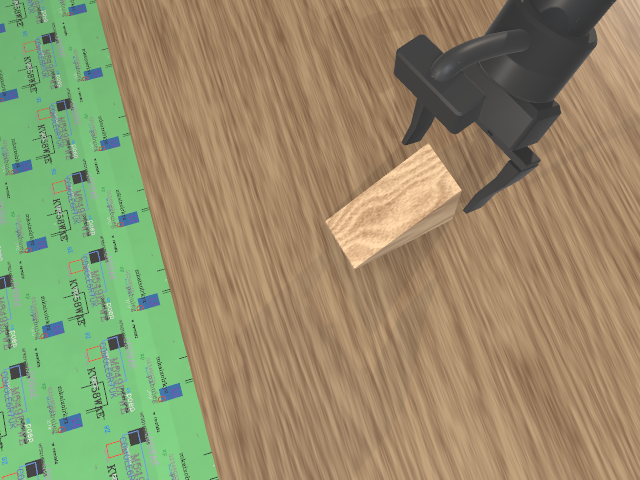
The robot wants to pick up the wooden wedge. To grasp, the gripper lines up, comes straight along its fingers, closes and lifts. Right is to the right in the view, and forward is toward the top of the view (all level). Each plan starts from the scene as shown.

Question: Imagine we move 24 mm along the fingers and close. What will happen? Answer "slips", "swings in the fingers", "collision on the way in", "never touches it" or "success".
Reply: success

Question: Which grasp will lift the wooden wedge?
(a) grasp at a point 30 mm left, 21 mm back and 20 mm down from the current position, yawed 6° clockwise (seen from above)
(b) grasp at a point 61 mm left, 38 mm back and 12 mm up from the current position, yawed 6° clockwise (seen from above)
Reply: (a)

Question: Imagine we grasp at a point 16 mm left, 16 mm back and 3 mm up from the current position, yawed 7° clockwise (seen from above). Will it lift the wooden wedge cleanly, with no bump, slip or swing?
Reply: Yes

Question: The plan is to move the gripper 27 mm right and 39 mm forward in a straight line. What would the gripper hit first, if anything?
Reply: Nothing

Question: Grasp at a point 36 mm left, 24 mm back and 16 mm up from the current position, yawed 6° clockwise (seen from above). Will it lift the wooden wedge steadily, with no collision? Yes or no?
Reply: No

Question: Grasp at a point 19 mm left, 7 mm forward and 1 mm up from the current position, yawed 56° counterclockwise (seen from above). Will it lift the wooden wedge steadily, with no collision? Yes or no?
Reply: No

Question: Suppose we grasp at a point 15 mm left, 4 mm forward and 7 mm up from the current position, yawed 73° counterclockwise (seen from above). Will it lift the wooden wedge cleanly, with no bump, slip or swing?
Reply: No.

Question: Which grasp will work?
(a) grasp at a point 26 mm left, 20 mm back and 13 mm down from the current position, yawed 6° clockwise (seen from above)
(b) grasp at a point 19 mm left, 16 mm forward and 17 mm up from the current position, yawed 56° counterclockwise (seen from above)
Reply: (a)

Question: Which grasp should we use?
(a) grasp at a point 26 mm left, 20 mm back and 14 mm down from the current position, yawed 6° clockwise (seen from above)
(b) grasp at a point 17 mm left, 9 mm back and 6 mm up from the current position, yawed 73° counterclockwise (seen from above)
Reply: (a)

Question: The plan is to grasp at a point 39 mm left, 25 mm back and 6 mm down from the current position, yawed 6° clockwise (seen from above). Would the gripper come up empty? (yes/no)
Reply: no
